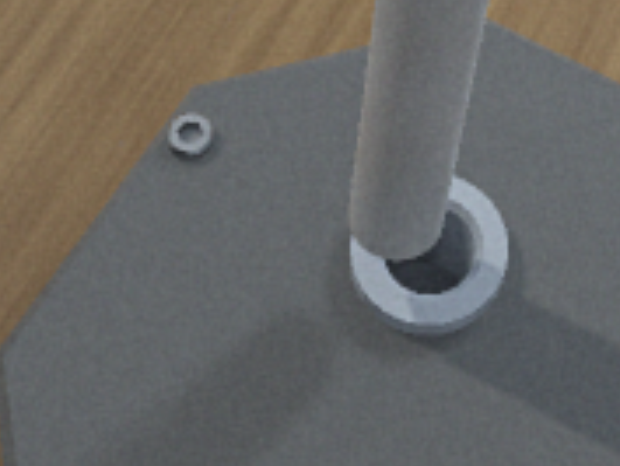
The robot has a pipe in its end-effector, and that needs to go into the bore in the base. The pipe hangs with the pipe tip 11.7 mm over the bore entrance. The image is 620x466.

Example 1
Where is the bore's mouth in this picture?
[429, 246]
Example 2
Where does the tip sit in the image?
[395, 217]
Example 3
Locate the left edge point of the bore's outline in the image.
[383, 241]
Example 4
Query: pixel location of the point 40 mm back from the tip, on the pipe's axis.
[426, 33]
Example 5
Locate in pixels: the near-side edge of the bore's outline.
[424, 291]
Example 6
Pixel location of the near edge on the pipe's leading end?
[390, 260]
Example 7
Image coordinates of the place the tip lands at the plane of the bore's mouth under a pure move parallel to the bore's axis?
[392, 251]
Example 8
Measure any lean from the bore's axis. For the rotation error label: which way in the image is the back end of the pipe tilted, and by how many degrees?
Right, 2°
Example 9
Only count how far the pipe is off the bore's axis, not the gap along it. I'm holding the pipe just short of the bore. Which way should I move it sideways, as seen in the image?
Right.
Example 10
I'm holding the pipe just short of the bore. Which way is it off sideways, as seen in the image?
Left.
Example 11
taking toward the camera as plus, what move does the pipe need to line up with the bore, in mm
-1.2 mm
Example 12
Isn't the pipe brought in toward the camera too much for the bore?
Yes
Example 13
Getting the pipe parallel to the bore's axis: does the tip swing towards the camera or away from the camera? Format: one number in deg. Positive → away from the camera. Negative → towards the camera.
9
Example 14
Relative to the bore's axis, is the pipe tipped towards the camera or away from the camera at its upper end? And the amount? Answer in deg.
Away, 9 deg
